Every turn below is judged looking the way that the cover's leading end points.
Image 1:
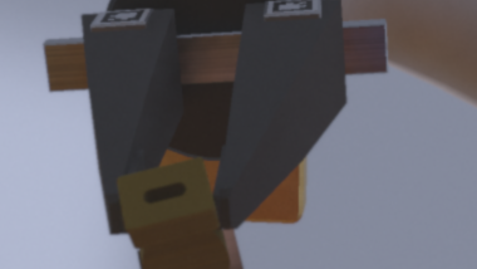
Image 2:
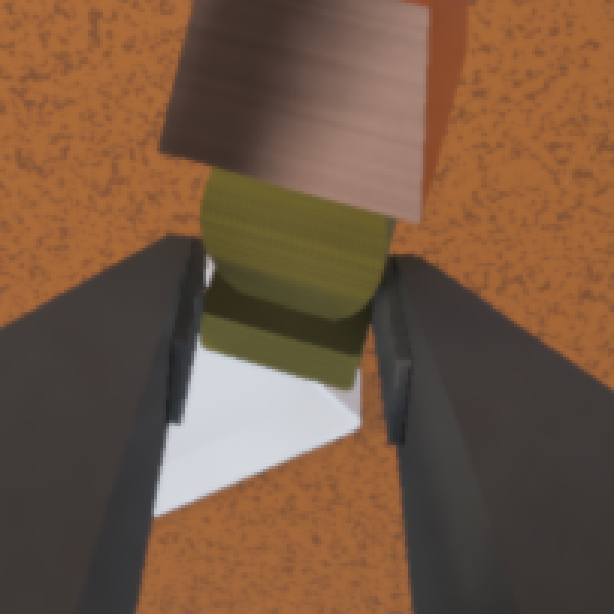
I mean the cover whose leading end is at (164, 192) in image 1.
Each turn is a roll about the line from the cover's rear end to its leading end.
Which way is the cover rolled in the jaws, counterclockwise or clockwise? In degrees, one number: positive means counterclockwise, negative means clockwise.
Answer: -13
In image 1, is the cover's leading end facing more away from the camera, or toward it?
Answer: toward
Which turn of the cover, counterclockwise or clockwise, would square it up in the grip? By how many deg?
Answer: counterclockwise, 13°
